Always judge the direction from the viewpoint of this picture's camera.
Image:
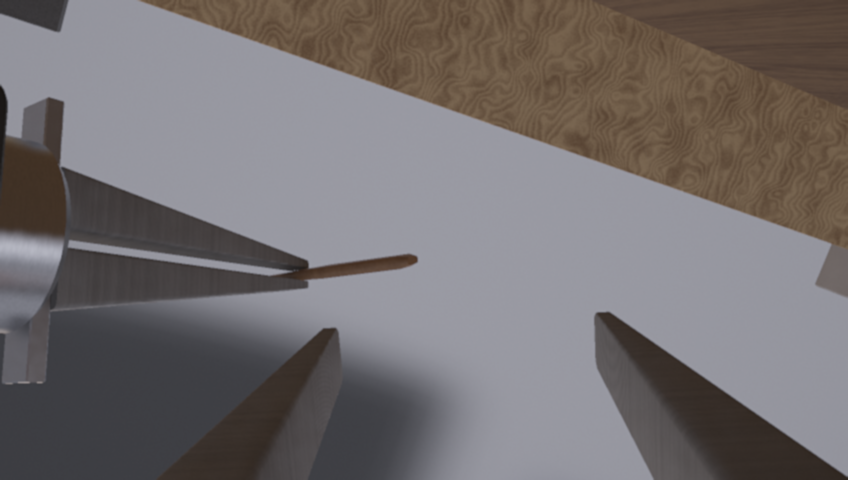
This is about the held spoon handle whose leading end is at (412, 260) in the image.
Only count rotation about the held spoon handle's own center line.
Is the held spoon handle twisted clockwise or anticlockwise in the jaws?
anticlockwise
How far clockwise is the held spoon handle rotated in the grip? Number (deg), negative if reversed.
-16
